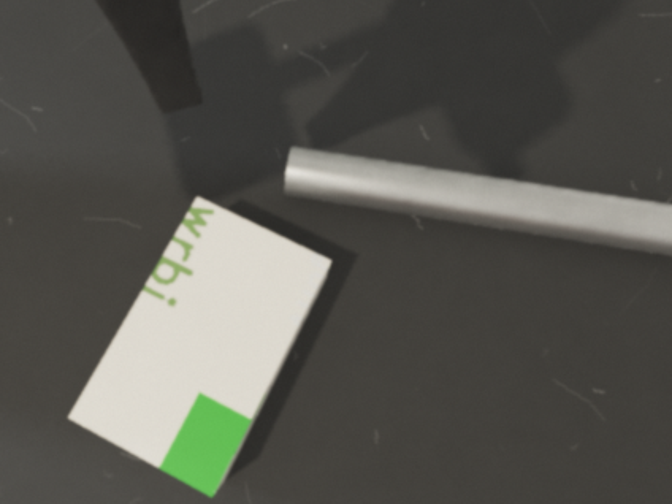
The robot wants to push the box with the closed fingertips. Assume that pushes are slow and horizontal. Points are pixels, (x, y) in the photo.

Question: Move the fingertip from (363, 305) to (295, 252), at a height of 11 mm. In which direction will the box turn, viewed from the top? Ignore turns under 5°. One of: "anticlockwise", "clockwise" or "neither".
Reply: anticlockwise
